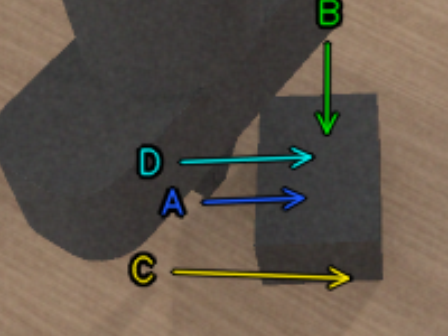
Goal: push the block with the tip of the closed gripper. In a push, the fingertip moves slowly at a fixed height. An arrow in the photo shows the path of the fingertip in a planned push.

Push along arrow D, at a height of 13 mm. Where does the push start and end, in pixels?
From (181, 162) to (310, 157)

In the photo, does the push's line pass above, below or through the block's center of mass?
Above it

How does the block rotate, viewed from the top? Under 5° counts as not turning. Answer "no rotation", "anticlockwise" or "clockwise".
clockwise
